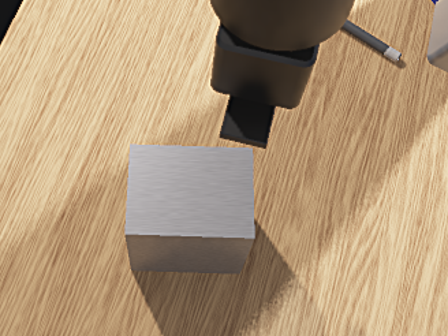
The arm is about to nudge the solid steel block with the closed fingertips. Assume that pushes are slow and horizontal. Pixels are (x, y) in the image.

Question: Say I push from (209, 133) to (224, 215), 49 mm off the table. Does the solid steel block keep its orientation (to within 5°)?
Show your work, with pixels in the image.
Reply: In the image, it goes mostly down.
The center of mass is at (188, 213).
The push's line passes right of the center of mass.
Pushing down, right of the center of mass, turns it clockwise.
Answer: No.
